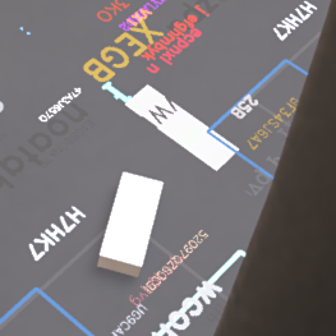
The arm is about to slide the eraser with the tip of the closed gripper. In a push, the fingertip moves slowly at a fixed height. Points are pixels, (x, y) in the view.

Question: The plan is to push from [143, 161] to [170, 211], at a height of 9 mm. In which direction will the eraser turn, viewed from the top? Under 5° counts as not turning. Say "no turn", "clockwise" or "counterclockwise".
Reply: clockwise
